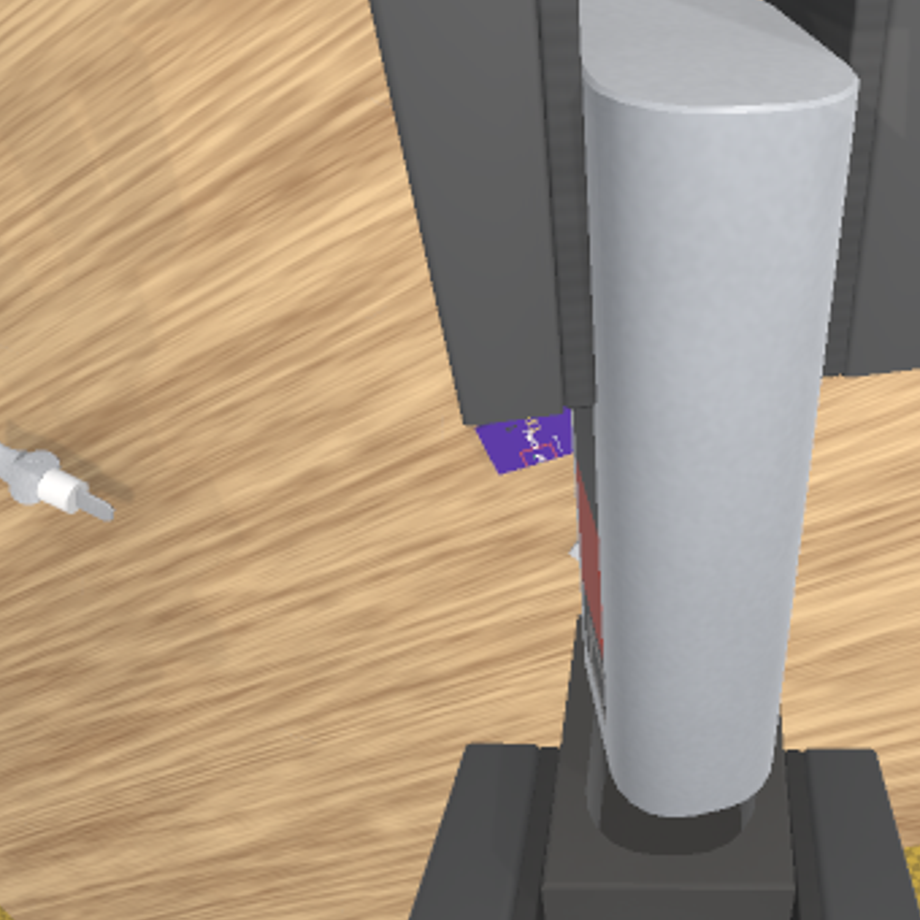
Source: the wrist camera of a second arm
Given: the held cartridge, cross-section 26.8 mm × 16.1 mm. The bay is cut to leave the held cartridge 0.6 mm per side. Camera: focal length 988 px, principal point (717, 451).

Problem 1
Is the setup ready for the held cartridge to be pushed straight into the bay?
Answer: No. Turn the held cartridge 15 deg clockwise, as seen from its rear end. Then push it straight in.
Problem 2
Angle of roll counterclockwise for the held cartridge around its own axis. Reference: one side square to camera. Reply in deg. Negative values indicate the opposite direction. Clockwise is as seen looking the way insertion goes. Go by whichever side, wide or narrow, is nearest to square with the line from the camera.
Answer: 15
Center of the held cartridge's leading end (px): (674, 700)
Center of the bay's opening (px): (672, 733)
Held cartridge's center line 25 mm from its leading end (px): (679, 517)
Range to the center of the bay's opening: 11.0 cm
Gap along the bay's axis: 6 mm
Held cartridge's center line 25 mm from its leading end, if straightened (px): (679, 517)
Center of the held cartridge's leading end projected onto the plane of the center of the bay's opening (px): (673, 735)
